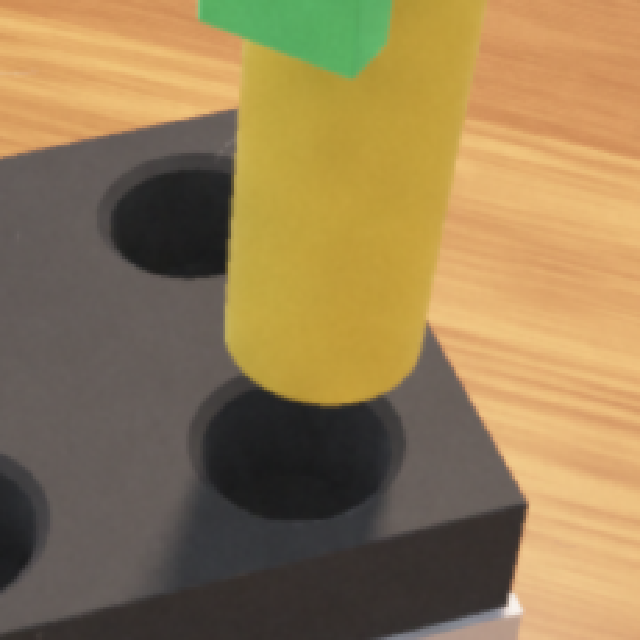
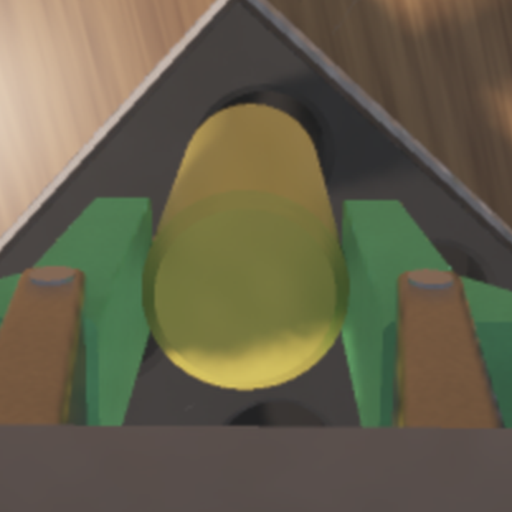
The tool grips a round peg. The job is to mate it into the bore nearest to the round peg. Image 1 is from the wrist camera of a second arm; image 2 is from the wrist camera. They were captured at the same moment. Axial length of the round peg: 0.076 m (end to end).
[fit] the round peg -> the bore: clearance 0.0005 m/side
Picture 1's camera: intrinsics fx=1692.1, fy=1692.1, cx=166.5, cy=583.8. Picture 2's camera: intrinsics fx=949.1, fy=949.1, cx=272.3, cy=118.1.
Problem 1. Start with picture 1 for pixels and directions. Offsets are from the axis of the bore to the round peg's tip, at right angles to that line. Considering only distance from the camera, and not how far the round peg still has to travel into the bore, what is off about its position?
It is too far from the camera
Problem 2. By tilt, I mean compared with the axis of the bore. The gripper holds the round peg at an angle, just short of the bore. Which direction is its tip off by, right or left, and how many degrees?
Left, 3.4 degrees
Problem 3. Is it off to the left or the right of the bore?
right
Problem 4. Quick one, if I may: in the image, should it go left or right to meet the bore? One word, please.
left
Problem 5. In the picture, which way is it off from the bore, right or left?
right
